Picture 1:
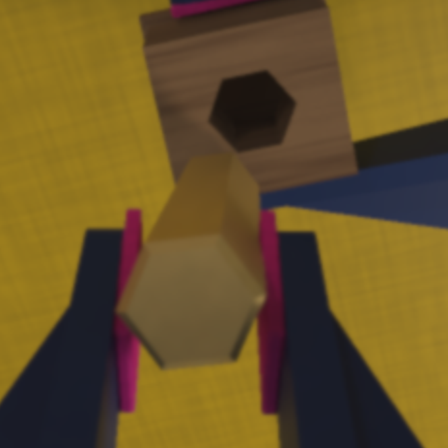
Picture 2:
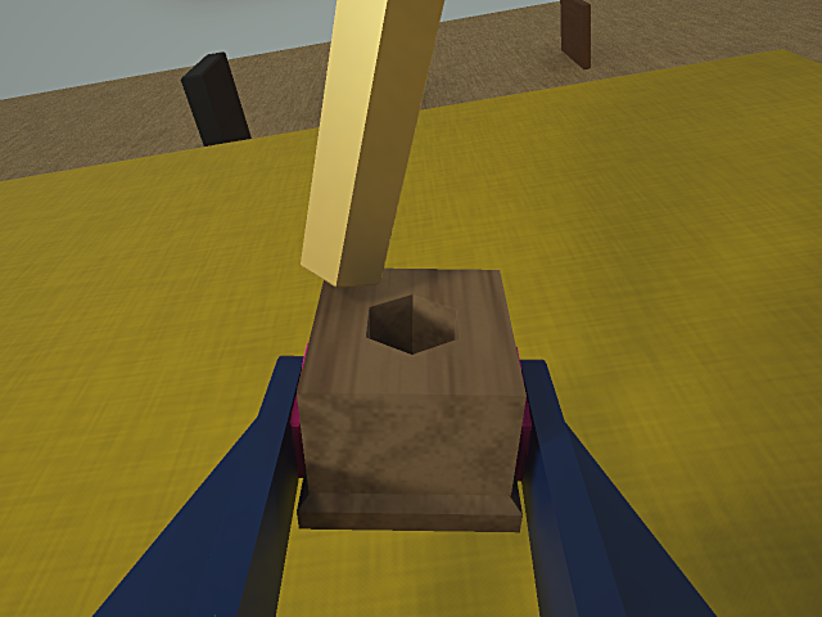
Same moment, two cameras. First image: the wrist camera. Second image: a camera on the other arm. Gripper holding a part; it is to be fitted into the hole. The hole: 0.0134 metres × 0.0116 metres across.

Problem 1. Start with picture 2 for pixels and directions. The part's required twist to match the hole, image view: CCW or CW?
CCW
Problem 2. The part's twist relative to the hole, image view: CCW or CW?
CW
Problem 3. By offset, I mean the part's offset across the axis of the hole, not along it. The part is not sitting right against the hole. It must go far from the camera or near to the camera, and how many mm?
Near to the camera, by 8.0 mm.
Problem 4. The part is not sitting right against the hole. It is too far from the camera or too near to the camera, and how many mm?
Too far from the camera, by 8.0 mm.
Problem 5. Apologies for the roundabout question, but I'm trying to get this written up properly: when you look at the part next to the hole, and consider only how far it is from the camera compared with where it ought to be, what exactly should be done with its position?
Move it closer to the camera
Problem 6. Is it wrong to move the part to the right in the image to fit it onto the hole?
No
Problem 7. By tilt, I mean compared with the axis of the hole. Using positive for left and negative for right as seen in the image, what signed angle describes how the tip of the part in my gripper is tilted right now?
12°
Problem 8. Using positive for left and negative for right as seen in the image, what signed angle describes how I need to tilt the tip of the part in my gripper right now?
-12°
